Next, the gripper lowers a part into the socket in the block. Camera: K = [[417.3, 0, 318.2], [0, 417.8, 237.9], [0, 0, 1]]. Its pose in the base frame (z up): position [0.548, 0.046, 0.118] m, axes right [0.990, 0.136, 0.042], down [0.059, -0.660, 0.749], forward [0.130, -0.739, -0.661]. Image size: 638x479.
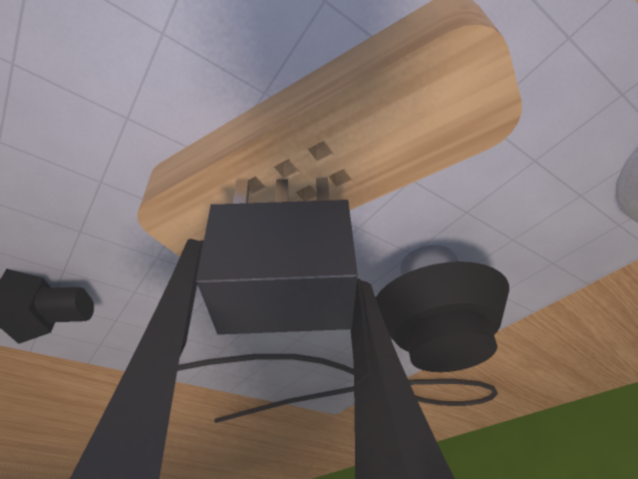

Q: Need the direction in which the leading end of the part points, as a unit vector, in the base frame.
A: [0.00, 0.00, -1.00]
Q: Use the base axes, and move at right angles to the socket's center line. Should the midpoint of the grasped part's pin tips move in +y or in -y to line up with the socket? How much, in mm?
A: +y, 4.9 mm
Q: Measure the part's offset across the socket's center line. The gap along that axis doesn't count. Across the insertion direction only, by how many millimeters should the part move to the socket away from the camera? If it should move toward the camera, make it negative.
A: -4.6 mm
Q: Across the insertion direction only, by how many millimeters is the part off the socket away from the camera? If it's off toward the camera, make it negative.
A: +4.6 mm
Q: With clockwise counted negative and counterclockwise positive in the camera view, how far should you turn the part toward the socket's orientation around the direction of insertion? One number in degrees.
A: +30°
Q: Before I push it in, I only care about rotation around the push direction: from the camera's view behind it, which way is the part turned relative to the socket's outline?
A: Clockwise
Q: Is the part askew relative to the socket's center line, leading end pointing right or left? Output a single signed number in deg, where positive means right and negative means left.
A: 0
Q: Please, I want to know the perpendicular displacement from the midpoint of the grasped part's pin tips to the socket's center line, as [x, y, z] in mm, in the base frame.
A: [3.5, 4.9, 0.0]
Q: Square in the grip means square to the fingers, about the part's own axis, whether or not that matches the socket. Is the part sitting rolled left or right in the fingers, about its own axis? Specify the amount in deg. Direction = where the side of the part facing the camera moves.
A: left, 25°
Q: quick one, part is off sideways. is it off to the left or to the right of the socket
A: to the left
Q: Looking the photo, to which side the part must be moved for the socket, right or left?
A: Right
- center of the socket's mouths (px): (296, 183)
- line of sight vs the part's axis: 43°
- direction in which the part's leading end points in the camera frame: [-0.04, -0.75, 0.66]
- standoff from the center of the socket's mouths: 1.8 mm
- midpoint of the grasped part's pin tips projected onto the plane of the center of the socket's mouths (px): (284, 194)
